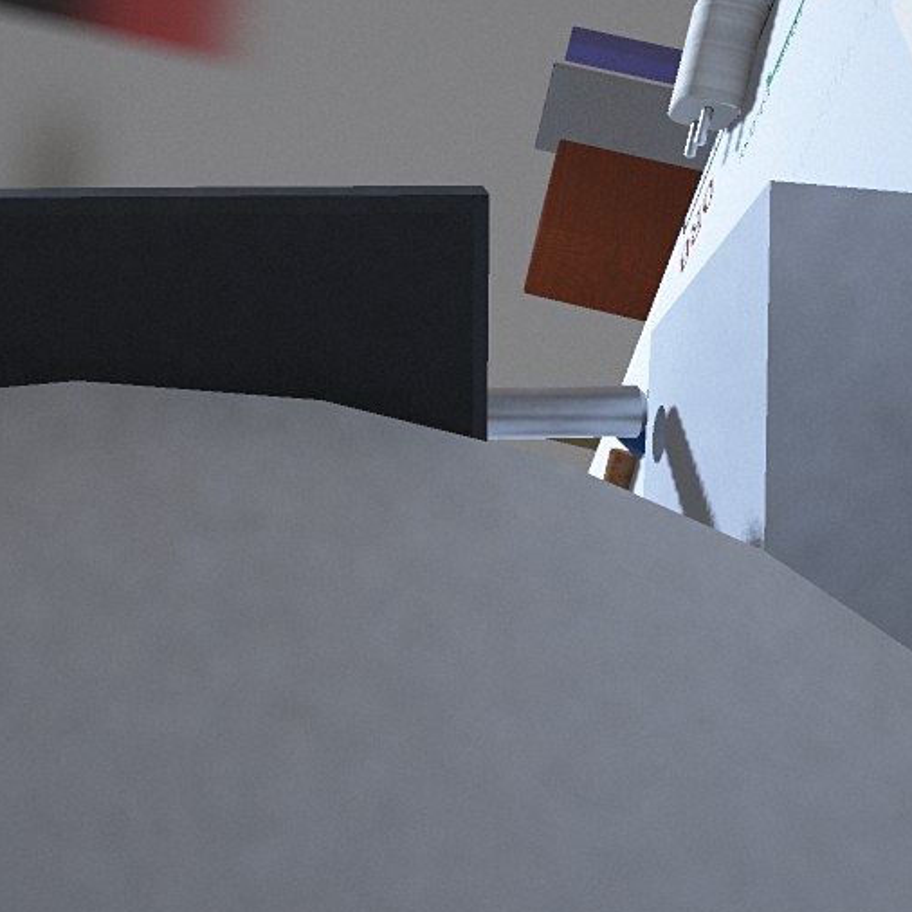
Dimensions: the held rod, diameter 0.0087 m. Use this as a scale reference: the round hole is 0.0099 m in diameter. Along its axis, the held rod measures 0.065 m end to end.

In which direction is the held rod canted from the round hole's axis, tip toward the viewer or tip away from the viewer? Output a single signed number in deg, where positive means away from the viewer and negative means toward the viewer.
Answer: 3
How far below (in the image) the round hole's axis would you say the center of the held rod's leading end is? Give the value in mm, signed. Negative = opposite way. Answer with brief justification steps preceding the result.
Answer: Tip at (643, 410), round hole at (659, 434)
Gap along the axis ≈ 3.5 mm
Pushed straight in, it lands at (664, 412)
Its miss has a component of 22.5 px toward the top of the picture
Scale that way ≈ 5.96 px/mm
Offset = 22.5 / 5.96 = 3.8 mm
Answer: -3.8
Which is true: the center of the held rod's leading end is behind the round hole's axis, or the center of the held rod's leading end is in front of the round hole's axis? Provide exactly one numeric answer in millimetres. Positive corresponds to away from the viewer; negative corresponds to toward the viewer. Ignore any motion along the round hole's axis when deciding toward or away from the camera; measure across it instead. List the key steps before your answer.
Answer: Tip at (643, 410), round hole at (659, 434)
Gap along the axis ≈ 3.5 mm
Pushed straight in, it lands at (664, 412)
Its miss has a component of 3.7 px toward the viewer
Scale that way ≈ 1.34 px/mm
Offset = 3.7 / 1.34 = 2.8 mm
Answer: -2.8
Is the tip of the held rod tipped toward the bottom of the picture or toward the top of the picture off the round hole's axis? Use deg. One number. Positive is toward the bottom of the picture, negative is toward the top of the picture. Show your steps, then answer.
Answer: Tip at (643, 410)
20 mm back along its center line: (523, 412)
If it were straight, that would be at (523, 399)
The difference has a component of 13.3 px toward the bottom of the picture
At about 6.01 px/mm, that's 13.3 / 6.01 = 2.2 mm
Its tail end leans asin(2.2 / 20) = 6° that way, so its tip points toward the top of the picture
Answer: -6
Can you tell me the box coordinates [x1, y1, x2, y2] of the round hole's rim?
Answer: [652, 405, 666, 463]
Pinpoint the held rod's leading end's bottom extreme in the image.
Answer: (643, 428)
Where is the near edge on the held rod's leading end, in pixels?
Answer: (648, 410)
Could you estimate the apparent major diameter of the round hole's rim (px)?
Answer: 58
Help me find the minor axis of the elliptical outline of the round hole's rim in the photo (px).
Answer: 13
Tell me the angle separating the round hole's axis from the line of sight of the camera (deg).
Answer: 77
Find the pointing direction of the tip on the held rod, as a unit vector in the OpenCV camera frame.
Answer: [1.00, -0.02, 0.03]
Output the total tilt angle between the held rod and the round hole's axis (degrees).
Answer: 7
